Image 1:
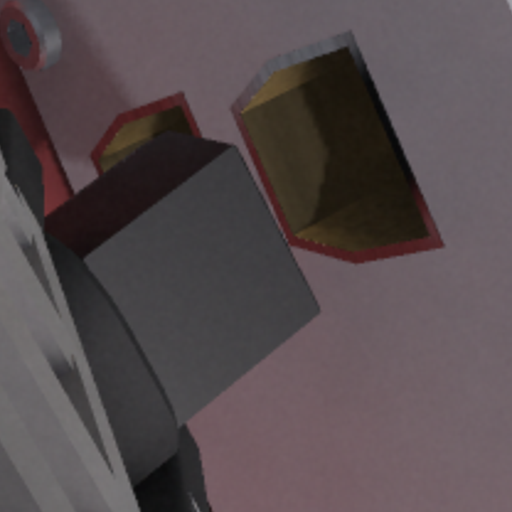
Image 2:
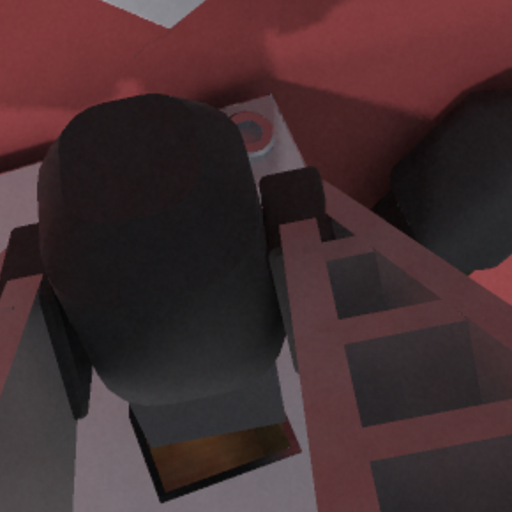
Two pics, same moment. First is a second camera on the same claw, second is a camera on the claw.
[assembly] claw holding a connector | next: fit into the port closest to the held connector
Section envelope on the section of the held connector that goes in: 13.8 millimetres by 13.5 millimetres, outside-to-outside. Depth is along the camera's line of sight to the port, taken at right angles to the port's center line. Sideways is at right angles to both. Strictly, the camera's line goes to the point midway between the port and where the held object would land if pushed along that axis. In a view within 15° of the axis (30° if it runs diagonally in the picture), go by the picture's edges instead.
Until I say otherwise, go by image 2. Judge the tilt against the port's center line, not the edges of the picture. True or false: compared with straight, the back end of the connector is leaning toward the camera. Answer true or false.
false
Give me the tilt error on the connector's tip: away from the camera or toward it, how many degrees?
Toward the camera, 3.3°
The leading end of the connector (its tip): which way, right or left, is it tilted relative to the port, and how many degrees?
Right, 15.2°
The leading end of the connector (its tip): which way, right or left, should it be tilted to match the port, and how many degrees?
Left, 15.2°
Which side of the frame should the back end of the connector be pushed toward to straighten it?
Right
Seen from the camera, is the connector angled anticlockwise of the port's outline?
No
